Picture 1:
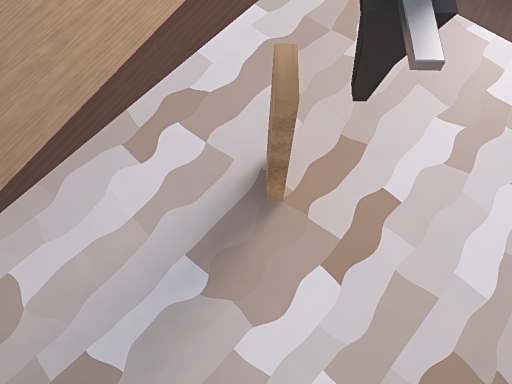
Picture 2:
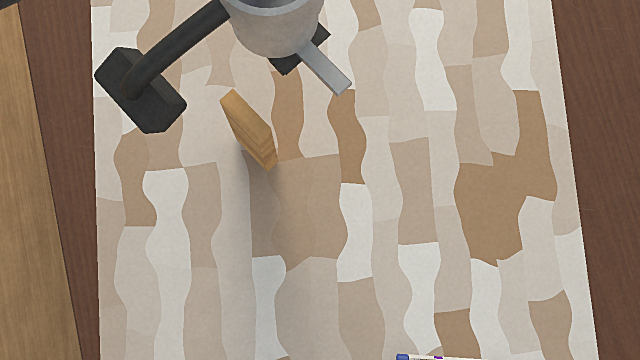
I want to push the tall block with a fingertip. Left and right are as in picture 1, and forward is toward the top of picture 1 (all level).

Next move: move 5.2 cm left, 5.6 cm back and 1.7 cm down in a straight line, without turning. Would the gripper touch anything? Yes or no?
Yes
